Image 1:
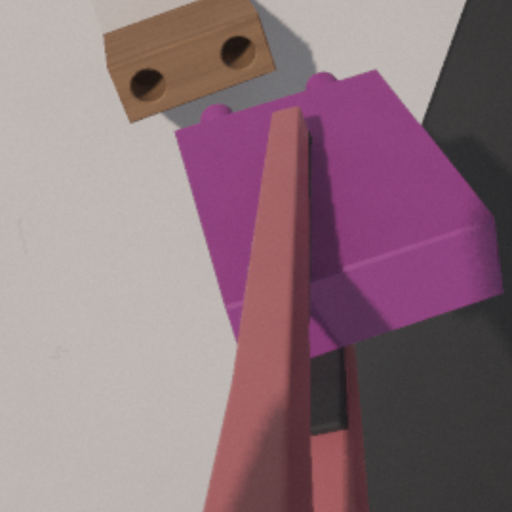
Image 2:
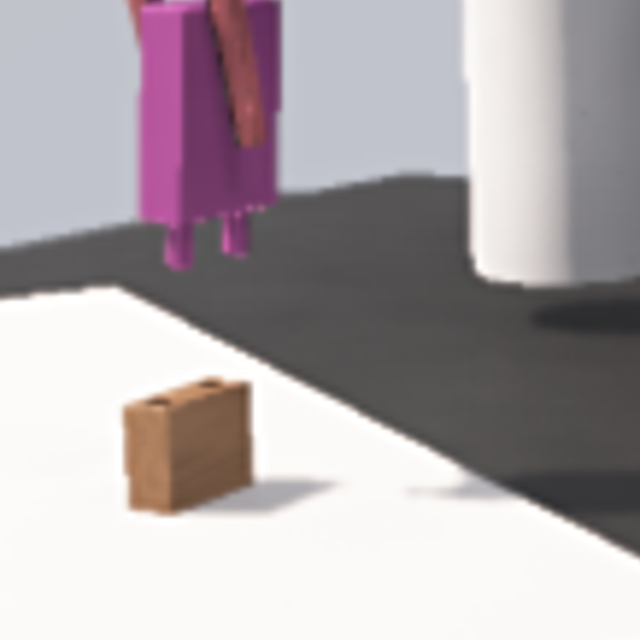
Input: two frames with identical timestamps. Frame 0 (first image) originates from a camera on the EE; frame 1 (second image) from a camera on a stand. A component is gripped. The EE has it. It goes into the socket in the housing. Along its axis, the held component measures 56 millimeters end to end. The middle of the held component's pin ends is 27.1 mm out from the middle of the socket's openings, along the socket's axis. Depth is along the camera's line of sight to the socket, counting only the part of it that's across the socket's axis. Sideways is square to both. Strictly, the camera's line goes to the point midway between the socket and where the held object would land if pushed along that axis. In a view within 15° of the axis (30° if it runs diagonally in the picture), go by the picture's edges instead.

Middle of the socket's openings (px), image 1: [193, 69]
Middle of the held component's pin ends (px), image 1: [269, 101]
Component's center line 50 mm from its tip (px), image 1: [356, 272]
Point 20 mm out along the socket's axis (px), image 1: [207, 105]
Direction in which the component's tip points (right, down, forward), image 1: [-0.24, -0.47, 0.85]
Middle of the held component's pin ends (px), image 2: [208, 259]
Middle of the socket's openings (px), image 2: [186, 391]
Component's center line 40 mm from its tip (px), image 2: [211, 75]
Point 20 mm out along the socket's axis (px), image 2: [181, 300]
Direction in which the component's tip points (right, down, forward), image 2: [-0.03, 0.97, 0.25]
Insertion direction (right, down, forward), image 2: [0.05, 0.98, 0.20]
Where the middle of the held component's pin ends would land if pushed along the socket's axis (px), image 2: [215, 382]
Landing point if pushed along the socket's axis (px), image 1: [242, 53]
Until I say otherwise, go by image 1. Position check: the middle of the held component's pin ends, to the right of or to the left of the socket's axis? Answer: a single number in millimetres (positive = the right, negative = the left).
9.8
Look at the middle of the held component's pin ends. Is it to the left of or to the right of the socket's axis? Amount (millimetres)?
Right, 9.8 mm
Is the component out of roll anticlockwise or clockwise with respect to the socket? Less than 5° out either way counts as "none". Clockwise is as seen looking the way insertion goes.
none
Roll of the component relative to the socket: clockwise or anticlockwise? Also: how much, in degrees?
Clockwise, 4°
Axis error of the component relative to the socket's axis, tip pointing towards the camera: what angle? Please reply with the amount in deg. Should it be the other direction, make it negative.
5
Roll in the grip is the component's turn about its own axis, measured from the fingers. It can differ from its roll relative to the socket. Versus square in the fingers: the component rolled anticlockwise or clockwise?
Clockwise
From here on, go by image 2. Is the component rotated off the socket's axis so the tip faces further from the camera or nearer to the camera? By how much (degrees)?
Further, 3°
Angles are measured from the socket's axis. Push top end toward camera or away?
away
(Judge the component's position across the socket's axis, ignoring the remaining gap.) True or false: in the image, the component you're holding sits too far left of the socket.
False
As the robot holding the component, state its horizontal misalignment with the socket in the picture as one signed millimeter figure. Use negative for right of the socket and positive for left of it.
-6.2 mm
